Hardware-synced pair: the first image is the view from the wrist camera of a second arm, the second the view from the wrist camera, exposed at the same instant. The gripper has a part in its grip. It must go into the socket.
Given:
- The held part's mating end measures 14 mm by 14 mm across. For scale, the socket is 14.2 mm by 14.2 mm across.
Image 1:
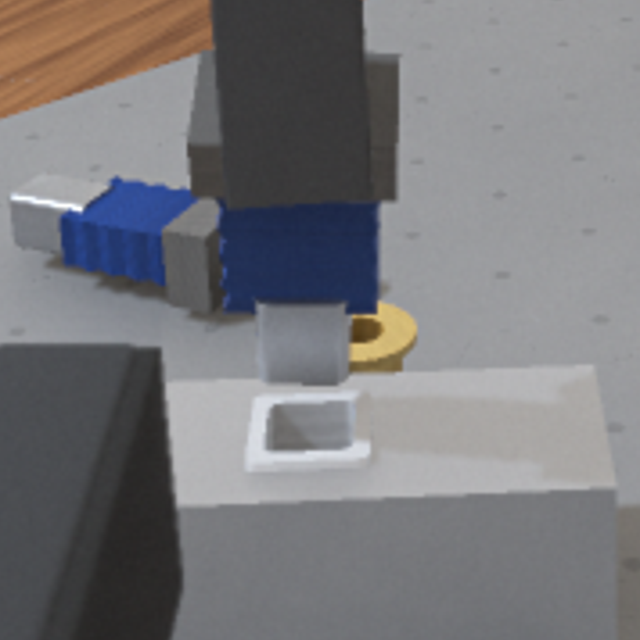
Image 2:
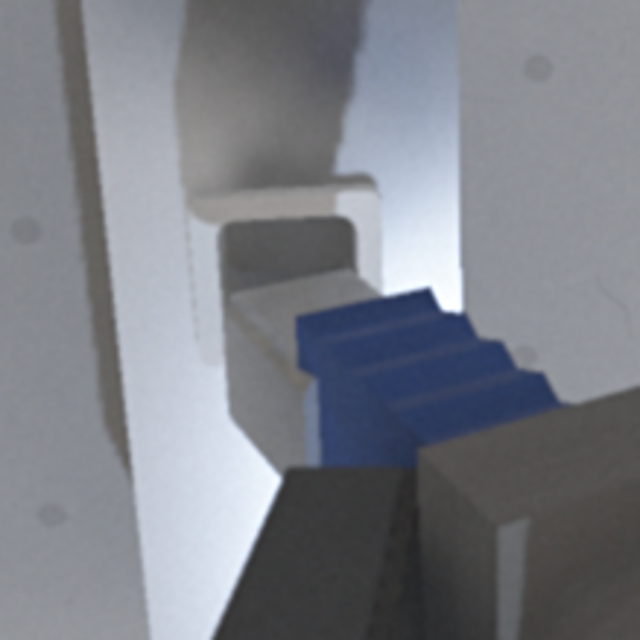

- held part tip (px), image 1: [305, 350]
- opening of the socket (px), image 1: [310, 425]
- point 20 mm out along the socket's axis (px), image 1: [303, 316]
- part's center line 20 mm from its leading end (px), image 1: [302, 268]
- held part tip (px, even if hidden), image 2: [292, 344]
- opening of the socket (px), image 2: [289, 279]
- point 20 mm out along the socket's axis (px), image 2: [292, 377]
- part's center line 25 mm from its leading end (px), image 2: [409, 460]
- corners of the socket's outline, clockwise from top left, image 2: [214, 221], [356, 214], [361, 334], [224, 344]
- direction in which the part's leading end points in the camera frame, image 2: [-0.56, -0.30, 0.77]
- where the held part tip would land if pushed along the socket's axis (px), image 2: [291, 279]
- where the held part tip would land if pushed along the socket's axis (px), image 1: [310, 426]
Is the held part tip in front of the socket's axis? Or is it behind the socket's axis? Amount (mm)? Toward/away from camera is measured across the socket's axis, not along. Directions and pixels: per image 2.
0.0 mm
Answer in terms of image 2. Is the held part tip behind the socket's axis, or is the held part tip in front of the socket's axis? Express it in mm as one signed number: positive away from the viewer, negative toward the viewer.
0.0
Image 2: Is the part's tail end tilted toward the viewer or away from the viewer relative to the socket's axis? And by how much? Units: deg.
3° toward
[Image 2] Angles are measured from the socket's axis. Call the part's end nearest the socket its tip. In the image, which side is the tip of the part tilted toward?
Left
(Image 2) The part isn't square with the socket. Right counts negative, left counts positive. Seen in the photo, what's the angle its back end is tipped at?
-22°
